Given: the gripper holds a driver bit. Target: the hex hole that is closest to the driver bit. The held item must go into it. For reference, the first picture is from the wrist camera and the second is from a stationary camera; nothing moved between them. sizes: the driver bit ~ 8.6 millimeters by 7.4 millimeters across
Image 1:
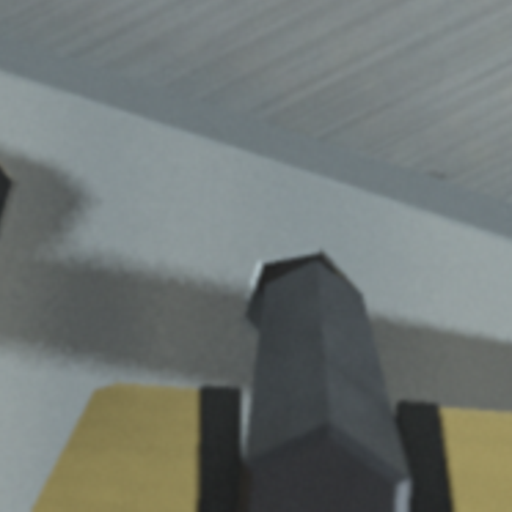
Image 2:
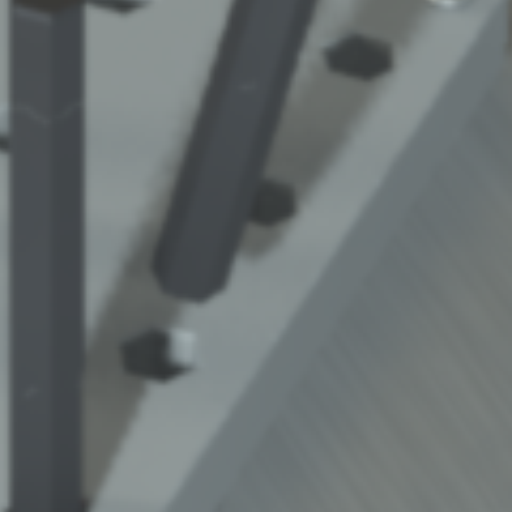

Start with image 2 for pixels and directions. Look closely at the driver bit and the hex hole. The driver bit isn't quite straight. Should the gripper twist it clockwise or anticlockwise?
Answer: clockwise

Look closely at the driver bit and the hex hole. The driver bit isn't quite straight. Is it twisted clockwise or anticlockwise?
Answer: anticlockwise

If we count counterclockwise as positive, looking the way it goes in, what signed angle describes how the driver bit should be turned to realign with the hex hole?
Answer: -14°

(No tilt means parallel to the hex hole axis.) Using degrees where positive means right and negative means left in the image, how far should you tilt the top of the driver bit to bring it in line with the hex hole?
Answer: -13°

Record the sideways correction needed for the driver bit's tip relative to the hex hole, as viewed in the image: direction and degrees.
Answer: Right, 13°

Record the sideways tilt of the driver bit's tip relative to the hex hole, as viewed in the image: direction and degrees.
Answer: Left, 13°

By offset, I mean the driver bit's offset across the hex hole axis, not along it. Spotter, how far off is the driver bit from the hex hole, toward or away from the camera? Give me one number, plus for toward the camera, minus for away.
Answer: +1.0 mm

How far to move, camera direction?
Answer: 1.0 mm away from the camera.

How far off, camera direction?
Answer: 1.0 mm too close to the camera.

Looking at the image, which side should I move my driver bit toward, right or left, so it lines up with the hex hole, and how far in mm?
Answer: Left, 2.9 mm
